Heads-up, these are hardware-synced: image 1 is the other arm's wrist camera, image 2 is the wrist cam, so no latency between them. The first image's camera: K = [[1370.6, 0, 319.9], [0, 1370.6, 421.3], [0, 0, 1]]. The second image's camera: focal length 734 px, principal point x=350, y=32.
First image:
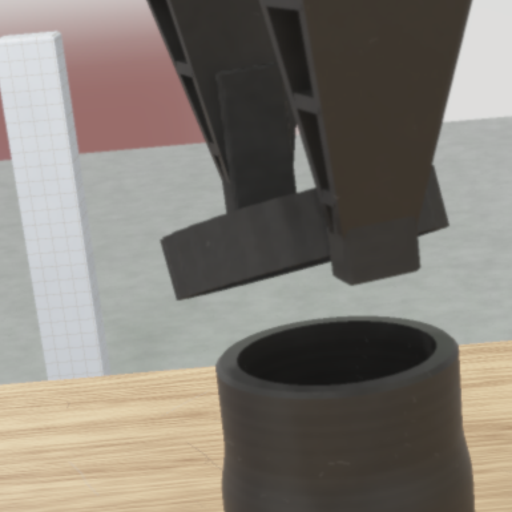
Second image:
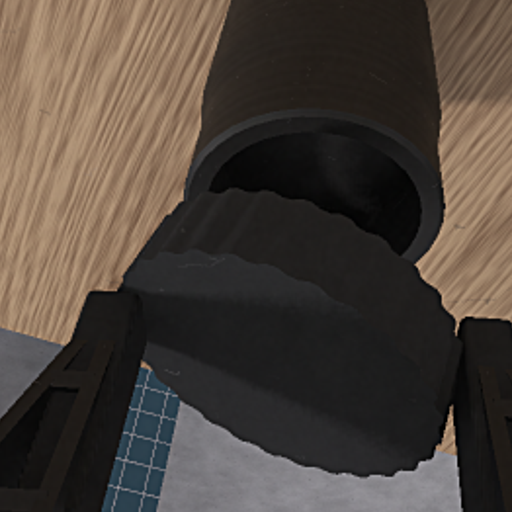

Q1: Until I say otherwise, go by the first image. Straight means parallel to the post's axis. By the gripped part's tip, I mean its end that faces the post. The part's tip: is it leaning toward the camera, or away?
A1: toward

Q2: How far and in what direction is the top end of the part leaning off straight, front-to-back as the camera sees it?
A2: 16° away from the camera

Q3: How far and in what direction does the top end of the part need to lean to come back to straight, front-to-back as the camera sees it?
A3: 16° toward the camera

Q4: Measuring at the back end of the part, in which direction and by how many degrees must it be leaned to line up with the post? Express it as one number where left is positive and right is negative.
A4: -10°

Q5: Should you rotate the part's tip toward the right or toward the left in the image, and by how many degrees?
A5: Toward the left, 10°

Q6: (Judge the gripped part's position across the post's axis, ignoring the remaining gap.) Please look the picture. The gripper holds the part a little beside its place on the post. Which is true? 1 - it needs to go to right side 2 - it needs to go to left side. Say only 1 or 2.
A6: 1
